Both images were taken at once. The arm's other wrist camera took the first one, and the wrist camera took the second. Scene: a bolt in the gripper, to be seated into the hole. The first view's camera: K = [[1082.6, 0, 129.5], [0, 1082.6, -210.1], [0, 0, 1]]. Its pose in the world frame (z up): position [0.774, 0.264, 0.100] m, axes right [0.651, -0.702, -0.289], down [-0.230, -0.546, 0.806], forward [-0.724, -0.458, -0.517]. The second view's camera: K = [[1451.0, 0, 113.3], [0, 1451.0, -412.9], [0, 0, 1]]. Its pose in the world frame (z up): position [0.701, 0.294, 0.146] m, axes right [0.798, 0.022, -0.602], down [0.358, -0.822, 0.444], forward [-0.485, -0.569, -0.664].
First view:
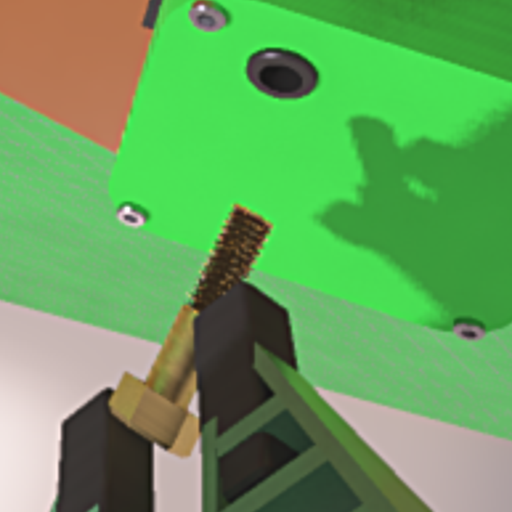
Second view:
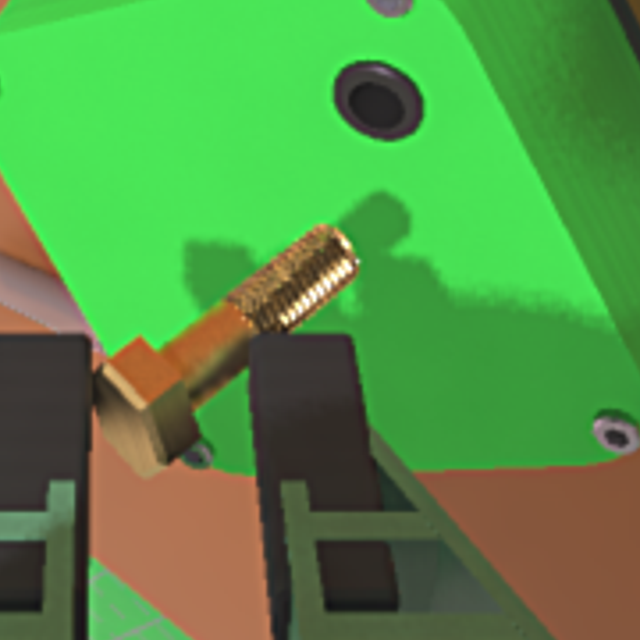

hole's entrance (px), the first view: (280, 78)
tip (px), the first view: (253, 214)
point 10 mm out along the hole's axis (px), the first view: (270, 139)
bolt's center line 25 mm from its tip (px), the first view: (156, 414)
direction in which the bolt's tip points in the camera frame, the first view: [0.50, -0.78, 0.38]
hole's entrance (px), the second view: (376, 106)
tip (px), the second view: (336, 251)
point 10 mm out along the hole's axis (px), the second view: (354, 169)
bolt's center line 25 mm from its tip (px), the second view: (142, 407)
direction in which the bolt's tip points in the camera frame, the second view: [0.76, -0.27, 0.59]
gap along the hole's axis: 22.2 mm
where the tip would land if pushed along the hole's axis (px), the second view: (386, 99)
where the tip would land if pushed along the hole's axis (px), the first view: (279, 71)
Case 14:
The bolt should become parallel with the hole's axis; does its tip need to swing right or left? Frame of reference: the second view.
left
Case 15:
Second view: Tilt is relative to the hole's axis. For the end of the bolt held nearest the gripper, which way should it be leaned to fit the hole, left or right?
right
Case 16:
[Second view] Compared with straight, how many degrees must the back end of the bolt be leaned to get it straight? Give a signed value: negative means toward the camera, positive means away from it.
-6°
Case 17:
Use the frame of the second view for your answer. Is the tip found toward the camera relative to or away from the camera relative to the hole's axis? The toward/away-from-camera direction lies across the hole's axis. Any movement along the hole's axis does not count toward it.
toward
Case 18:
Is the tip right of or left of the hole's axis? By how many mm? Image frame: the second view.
right, 0.8 mm
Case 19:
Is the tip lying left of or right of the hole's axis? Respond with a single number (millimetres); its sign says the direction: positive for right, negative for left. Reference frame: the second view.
0.8
